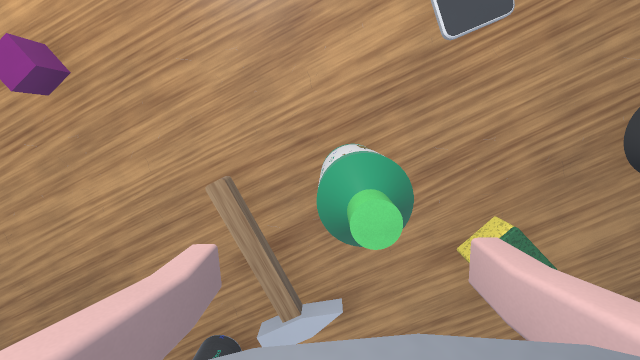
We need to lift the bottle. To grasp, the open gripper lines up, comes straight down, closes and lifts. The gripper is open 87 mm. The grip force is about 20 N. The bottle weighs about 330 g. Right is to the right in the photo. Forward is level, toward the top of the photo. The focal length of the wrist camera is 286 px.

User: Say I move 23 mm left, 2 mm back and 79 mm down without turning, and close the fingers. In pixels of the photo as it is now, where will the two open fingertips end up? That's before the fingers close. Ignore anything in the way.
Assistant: (230, 209) and (369, 205)

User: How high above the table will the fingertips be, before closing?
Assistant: 137 mm

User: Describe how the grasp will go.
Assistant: A finger hits the bottle on the way in.

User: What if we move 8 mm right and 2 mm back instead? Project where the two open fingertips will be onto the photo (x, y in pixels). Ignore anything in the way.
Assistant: (241, 273) and (491, 268)

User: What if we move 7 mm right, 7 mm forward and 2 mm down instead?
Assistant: (240, 244) and (489, 238)

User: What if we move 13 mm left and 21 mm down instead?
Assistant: (207, 243) and (413, 238)
